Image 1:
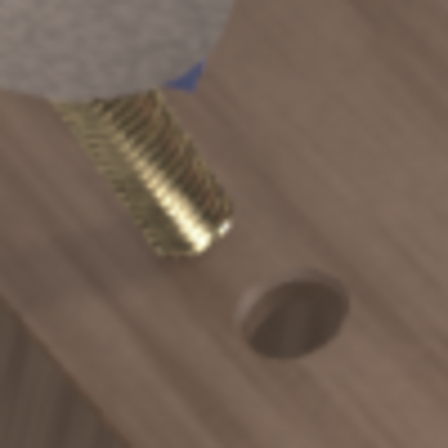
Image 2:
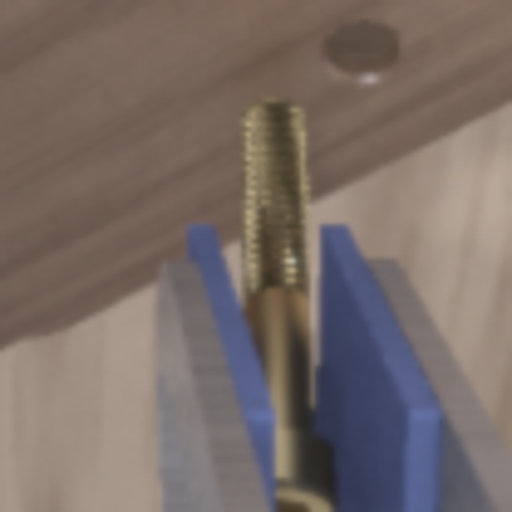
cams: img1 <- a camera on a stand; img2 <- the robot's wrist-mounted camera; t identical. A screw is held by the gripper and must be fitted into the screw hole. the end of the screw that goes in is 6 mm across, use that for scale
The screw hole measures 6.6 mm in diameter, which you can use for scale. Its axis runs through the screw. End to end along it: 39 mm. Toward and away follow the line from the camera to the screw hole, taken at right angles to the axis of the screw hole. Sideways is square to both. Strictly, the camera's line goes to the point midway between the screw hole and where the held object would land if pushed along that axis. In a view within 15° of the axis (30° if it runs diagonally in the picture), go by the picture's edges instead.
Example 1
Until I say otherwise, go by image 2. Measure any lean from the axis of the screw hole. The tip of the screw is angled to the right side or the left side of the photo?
It is angled to the right side.
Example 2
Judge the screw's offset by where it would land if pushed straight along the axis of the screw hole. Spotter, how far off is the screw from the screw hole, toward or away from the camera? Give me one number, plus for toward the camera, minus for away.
-6.4 mm
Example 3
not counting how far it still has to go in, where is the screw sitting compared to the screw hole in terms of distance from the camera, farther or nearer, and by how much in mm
farther, 6.4 mm
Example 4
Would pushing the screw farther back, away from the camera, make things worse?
Yes
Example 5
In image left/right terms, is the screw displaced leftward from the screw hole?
Yes
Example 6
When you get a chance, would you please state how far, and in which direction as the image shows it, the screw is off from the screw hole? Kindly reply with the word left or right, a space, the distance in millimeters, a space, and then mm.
left 8.6 mm
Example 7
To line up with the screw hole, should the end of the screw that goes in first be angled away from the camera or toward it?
away
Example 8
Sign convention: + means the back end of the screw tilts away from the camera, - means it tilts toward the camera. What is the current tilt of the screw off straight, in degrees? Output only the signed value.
+10
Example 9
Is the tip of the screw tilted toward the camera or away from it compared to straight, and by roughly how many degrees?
Toward the camera, 10°
